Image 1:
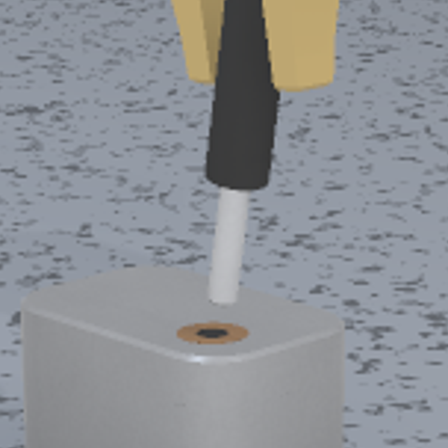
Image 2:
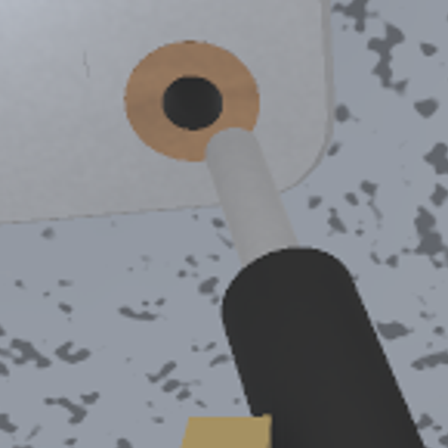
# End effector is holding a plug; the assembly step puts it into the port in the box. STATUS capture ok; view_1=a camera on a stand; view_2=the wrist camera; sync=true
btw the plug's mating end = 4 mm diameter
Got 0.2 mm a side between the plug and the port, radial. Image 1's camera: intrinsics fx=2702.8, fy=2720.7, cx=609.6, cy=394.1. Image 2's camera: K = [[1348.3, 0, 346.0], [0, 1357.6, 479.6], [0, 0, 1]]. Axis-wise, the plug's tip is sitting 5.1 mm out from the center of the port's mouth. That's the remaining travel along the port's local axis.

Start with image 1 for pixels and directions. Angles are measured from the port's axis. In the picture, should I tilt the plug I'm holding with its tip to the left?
No

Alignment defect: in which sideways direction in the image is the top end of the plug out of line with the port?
Right

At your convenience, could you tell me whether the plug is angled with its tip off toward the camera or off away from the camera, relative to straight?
Away

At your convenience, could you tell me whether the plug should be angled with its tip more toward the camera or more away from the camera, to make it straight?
Toward

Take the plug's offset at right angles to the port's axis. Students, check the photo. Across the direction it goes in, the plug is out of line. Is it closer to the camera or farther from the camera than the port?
Closer

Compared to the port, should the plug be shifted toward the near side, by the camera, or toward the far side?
Toward the far side, 2 mm.

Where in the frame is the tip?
(221, 302)

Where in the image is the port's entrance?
(212, 333)

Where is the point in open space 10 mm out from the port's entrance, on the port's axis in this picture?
(211, 262)

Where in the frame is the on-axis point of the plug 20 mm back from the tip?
(238, 164)

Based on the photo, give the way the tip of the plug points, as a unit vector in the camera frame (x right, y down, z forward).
[-0.17, 0.90, 0.41]

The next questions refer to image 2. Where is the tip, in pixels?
(230, 148)

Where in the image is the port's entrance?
(192, 103)

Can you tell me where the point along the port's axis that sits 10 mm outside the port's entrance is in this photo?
(193, 182)

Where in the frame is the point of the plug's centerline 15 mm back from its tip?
(277, 275)

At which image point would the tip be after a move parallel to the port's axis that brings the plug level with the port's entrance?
(228, 108)

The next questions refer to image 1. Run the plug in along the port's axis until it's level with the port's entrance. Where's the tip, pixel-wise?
(221, 338)

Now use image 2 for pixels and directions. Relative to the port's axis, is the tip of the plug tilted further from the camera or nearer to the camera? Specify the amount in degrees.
1 deg further
